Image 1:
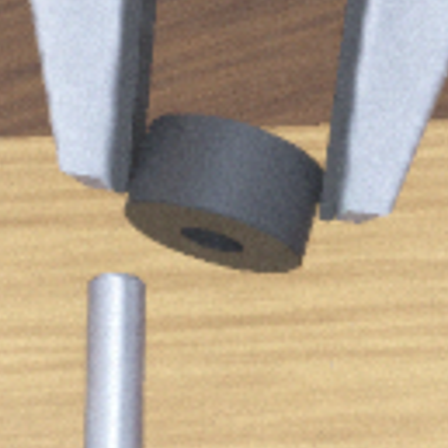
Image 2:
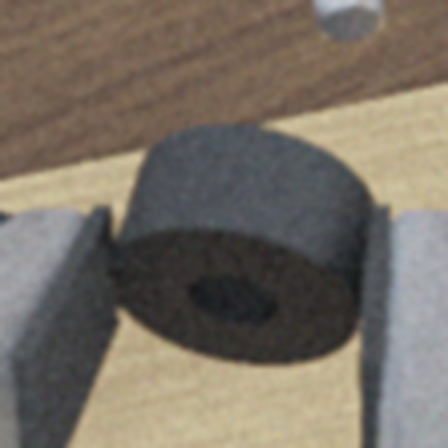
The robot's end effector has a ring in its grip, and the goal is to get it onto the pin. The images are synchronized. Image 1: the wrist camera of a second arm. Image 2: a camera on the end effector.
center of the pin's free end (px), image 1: (117, 279)
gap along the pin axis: 8 mm
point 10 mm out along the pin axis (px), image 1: (119, 187)
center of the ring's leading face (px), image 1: (212, 240)
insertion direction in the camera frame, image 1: [0.00, 0.98, -0.19]
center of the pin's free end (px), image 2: (351, 23)
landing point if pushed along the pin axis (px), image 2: (252, 124)
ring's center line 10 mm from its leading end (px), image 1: (235, 159)
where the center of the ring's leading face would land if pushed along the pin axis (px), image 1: (211, 308)
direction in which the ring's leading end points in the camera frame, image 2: [0.14, -0.75, 0.65]
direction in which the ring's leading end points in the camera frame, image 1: [-0.27, 0.95, -0.17]
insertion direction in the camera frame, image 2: [-0.13, -0.75, 0.64]
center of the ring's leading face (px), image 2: (258, 197)
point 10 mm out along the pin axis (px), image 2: (364, 116)
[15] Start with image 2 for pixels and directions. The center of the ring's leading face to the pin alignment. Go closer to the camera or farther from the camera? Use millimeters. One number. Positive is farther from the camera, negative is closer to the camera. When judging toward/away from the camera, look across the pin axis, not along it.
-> -12
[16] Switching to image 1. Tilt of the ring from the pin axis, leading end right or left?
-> left
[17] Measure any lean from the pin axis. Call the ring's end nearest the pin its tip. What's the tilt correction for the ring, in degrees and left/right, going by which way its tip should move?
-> 15.4° right
